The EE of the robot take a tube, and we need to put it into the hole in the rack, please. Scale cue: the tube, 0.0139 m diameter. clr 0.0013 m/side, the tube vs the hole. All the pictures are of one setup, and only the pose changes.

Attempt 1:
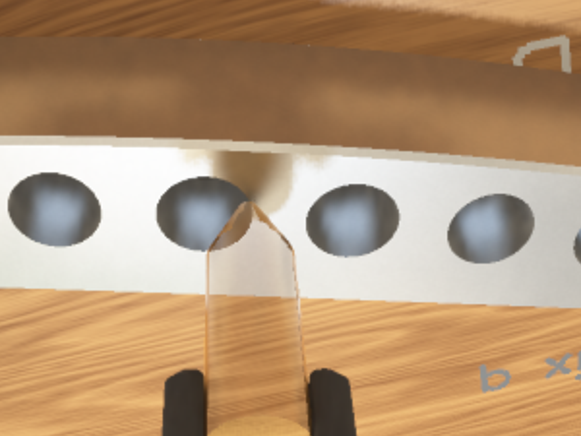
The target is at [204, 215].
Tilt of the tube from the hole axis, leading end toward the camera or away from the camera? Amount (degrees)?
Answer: 0°

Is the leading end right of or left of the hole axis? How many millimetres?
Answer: Right, 7.5 mm

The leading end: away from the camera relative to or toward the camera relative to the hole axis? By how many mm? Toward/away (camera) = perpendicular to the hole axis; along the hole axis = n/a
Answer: Toward, 2.1 mm
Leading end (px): [248, 209]

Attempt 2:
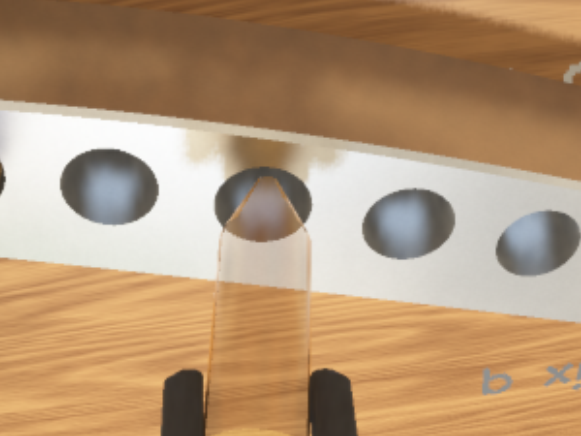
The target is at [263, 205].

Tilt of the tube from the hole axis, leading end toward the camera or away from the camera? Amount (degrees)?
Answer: Toward, 7°

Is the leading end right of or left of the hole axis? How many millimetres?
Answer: Right, 0.9 mm

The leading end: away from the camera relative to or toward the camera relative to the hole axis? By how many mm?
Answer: Toward, 5.1 mm
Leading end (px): [267, 183]

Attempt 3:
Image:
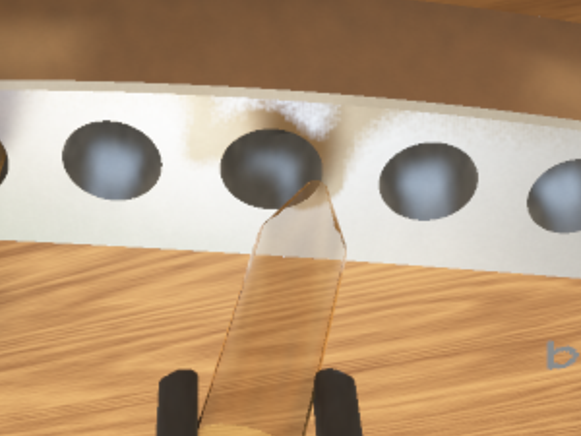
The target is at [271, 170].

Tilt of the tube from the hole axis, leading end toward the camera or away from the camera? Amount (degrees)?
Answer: Toward, 6°

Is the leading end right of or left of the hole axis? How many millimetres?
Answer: Right, 7.3 mm

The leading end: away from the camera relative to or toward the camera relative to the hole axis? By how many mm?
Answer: Away, 3.1 mm
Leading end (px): [316, 188]

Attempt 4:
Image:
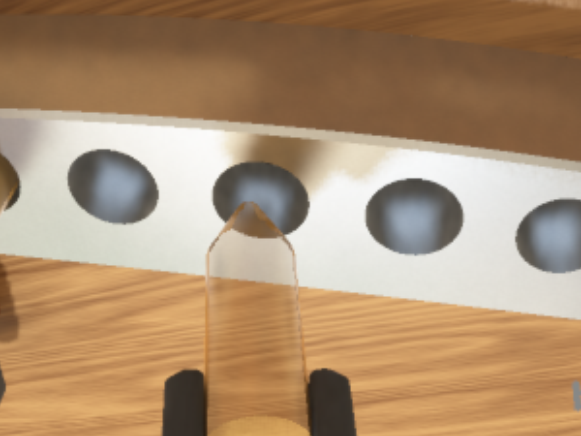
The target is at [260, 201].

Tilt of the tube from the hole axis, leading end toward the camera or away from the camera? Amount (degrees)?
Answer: Away, 3°

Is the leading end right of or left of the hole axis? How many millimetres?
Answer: Left, 1.6 mm

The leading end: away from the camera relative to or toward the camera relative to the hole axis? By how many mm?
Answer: Away, 1.5 mm
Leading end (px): [248, 209]

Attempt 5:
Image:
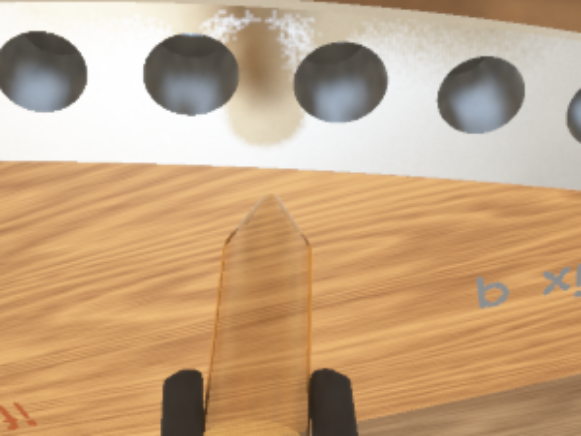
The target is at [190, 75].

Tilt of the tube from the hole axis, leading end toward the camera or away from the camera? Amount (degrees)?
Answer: Toward, 2°

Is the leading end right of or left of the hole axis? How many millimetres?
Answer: Right, 12.9 mm

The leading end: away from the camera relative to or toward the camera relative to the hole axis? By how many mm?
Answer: Away, 15.3 mm
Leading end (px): [270, 201]

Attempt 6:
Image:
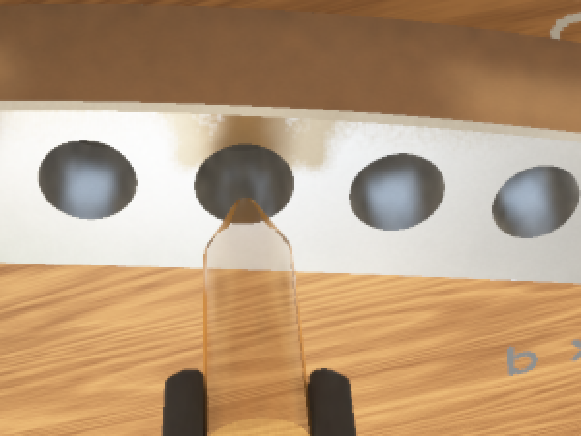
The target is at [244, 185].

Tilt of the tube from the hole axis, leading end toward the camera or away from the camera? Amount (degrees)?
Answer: Toward, 1°

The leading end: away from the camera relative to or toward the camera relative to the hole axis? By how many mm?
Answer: Away, 4.0 mm
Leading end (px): [245, 205]

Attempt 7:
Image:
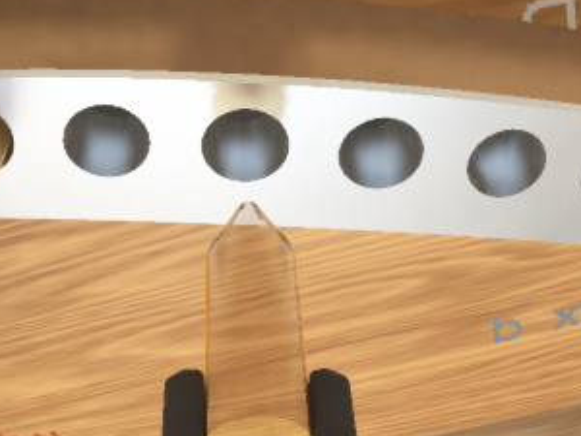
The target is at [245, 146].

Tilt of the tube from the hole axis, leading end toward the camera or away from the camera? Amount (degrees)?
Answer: 0°

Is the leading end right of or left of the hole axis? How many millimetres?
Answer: 0.0 mm

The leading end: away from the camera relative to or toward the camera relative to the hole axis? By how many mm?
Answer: 0.0 mm
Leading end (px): [248, 209]

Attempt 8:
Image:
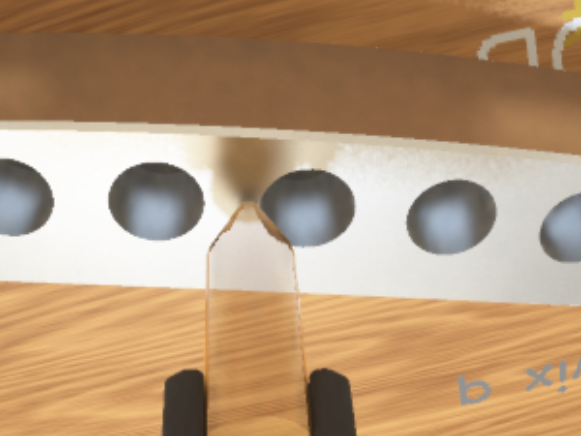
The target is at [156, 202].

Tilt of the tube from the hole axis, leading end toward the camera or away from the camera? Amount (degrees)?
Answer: Toward, 3°

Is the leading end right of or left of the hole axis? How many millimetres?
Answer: Right, 15.5 mm
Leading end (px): [248, 209]
